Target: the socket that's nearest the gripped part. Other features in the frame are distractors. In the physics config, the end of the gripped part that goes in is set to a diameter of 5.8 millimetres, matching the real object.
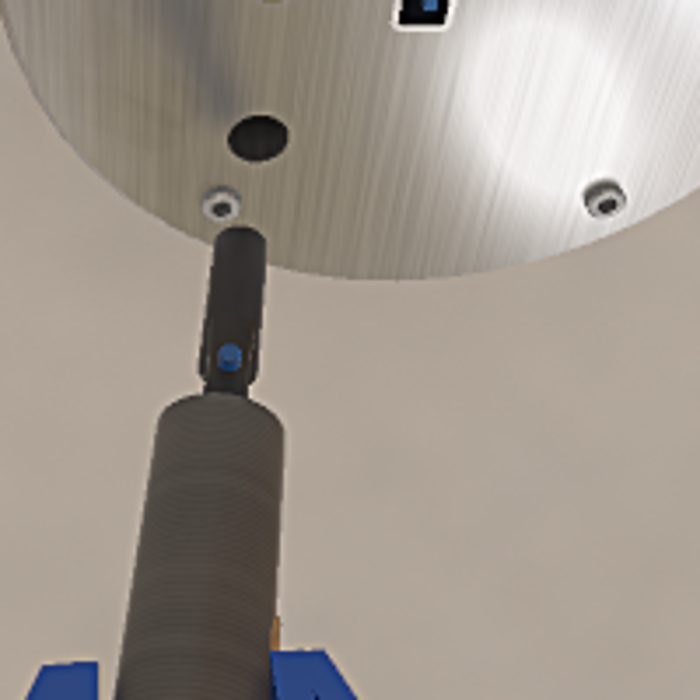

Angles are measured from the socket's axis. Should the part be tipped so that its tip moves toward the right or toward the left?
Its tip should move toward the left.

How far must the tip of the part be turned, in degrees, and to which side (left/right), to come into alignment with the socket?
9 degrees, left

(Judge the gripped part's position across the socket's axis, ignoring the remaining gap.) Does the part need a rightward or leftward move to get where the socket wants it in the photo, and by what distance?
Rightward, 3.5 mm

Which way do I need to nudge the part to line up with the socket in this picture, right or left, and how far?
Right, 3.5 mm

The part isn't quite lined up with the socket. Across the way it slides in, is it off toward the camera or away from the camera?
away

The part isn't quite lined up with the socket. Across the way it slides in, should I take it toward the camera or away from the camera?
toward
